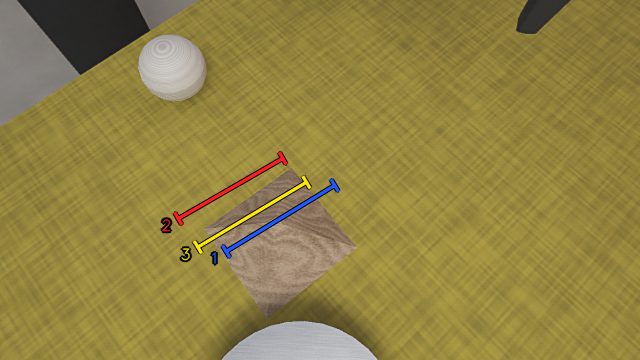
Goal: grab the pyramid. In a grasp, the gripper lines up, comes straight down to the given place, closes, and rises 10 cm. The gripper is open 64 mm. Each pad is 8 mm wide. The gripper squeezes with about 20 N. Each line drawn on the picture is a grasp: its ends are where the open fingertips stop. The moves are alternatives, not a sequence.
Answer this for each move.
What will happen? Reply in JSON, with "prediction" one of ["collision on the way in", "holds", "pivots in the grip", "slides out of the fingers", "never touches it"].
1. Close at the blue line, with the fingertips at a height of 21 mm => {"prediction": "slides out of the fingers"}
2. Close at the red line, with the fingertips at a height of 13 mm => {"prediction": "never touches it"}
